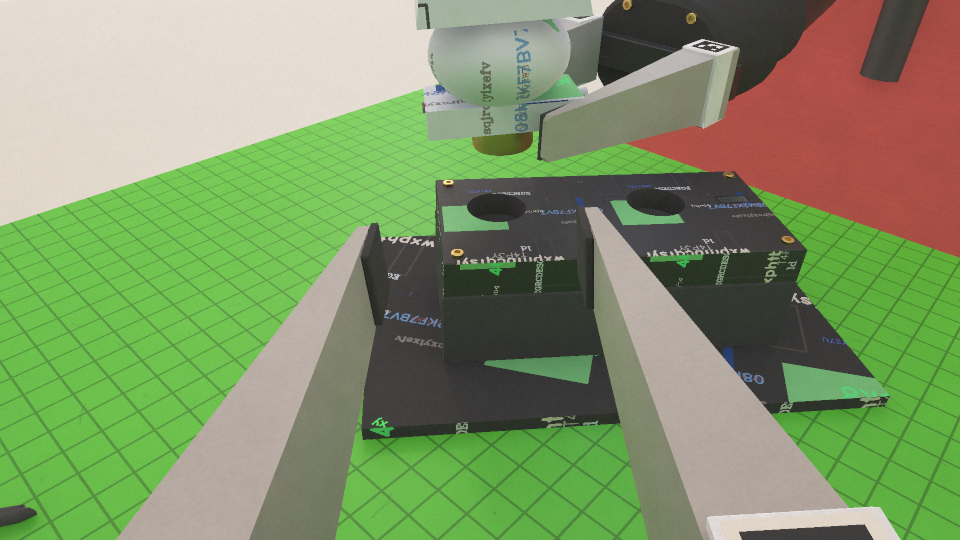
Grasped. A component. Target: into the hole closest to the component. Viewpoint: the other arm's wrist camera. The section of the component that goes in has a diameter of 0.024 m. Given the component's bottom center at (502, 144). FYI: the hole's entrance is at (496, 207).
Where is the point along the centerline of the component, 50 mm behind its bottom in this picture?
(497, 12)
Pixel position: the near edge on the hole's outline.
(495, 222)
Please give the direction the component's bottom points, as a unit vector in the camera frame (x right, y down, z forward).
[0.06, 0.84, 0.54]
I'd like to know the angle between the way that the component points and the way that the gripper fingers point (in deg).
92°
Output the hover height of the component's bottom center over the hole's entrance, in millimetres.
27 mm
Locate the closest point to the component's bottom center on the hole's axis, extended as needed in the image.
(498, 146)
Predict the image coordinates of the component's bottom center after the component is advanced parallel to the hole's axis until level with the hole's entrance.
(500, 204)
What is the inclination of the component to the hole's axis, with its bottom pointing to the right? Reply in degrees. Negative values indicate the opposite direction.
4
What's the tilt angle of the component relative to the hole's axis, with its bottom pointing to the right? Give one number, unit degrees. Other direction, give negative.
4
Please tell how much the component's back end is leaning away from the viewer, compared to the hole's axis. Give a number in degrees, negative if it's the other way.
1
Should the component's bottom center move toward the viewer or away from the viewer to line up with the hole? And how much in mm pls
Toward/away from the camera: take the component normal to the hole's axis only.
toward, 2 mm
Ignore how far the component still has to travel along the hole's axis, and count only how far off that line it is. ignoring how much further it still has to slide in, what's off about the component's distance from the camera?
it's too far
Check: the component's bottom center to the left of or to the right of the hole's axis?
right
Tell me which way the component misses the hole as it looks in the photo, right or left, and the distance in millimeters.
Right, 2 millimeters
